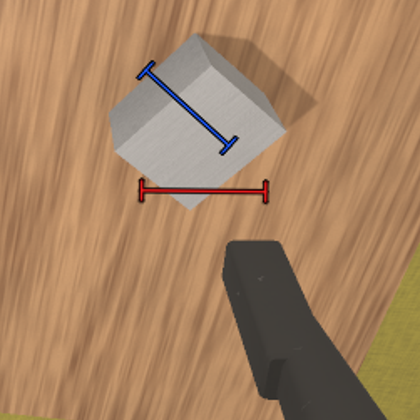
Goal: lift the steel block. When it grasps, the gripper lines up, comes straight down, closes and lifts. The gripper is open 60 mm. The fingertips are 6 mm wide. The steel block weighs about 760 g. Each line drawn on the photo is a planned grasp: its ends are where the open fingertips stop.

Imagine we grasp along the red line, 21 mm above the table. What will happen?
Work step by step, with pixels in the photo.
Open fingertips: [141, 190] and [265, 191]
Way in: clear.
The fingers overlap it by 12 mm from their tips.
They meet a corner or a slope.
That's too steep for friction to hold.
Answer: It slips out as the fingers close.
